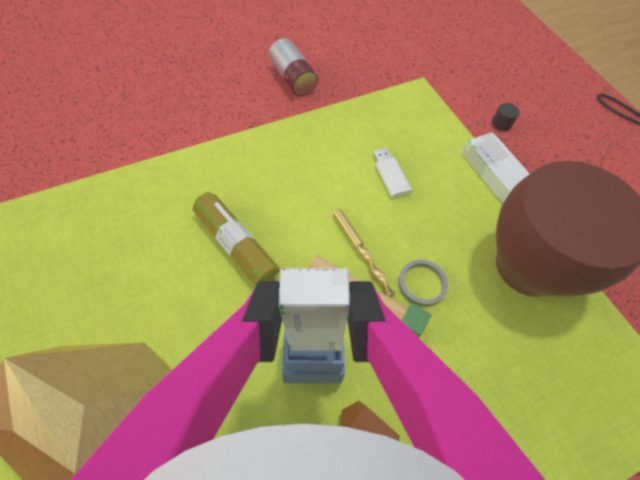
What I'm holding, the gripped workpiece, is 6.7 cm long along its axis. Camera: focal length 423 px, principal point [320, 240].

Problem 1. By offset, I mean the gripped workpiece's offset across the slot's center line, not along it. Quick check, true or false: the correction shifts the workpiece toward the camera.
False
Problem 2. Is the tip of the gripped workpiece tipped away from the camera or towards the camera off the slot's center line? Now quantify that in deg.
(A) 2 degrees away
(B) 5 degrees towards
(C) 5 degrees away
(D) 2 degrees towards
A
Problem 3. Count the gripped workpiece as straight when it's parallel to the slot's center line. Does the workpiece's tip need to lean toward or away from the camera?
It needs to lean toward the camera.
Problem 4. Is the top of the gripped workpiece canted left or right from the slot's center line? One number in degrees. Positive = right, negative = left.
-2
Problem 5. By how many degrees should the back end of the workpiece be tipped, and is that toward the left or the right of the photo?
2°, toward the right.
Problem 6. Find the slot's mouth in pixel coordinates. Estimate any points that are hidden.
[314, 343]
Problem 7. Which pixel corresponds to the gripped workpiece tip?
[315, 335]
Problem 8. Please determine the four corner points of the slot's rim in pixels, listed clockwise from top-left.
[288, 326], [340, 327], [341, 360], [287, 360]
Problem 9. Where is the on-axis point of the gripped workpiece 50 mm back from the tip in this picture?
[314, 302]
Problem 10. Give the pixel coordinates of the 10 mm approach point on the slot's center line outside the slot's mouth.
[315, 337]
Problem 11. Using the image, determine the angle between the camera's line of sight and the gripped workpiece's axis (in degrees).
15 degrees
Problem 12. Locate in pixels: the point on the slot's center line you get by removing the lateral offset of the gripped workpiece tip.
[315, 332]
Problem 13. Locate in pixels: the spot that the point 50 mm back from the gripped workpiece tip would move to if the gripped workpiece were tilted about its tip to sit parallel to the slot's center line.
[320, 298]
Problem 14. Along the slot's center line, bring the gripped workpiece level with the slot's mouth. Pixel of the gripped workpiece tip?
[314, 345]
